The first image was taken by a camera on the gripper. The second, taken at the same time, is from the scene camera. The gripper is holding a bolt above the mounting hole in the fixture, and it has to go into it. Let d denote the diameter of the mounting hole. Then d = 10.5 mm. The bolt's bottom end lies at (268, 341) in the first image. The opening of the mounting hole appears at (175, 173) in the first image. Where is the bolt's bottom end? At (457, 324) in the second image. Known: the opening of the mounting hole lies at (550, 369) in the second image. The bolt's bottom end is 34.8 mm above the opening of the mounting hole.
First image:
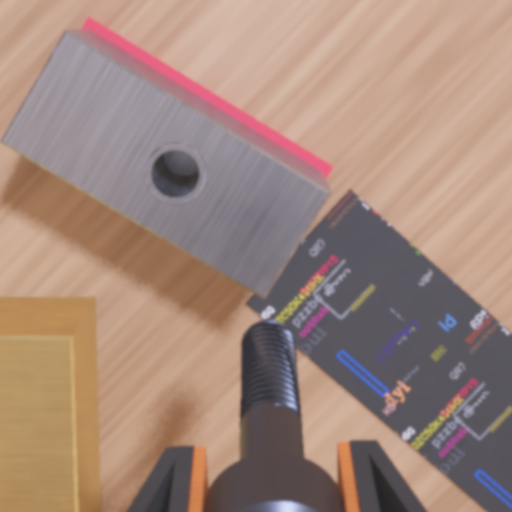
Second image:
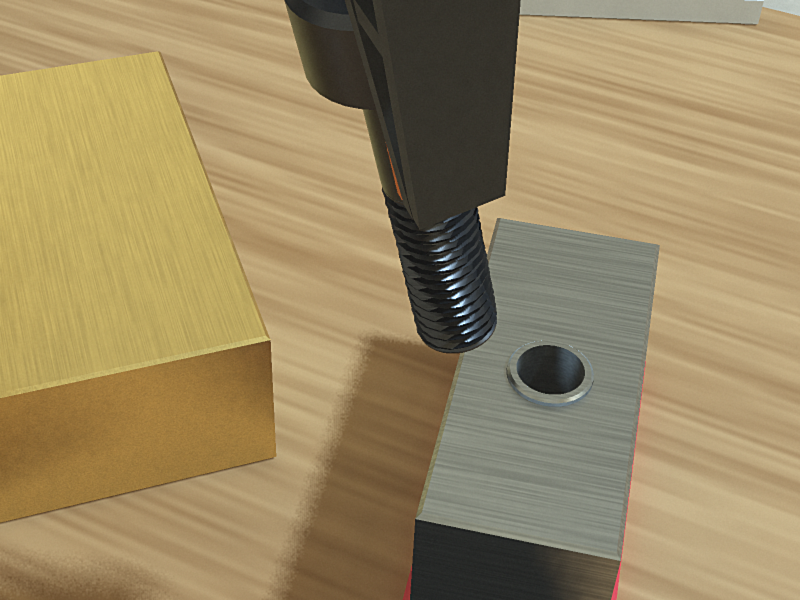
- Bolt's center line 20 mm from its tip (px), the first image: (270, 411)
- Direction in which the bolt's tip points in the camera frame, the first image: [-0.02, -0.33, 0.94]
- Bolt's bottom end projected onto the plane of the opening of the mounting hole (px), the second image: (441, 504)

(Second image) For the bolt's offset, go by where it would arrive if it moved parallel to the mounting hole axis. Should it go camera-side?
No.

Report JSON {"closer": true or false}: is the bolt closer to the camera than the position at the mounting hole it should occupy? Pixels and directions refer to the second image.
{"closer": true}
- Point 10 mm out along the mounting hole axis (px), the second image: (558, 322)
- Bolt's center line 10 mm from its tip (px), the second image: (445, 267)
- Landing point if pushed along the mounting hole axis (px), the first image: (265, 285)

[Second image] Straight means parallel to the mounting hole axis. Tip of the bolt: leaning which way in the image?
Right

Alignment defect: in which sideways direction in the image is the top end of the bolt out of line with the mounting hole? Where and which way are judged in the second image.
Left

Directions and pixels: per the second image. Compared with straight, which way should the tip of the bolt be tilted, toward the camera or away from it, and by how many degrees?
Toward the camera, 6°

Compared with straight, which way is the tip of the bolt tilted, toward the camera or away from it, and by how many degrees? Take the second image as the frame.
Away from the camera, 6°
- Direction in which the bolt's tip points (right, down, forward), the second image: [0.18, 0.67, 0.72]
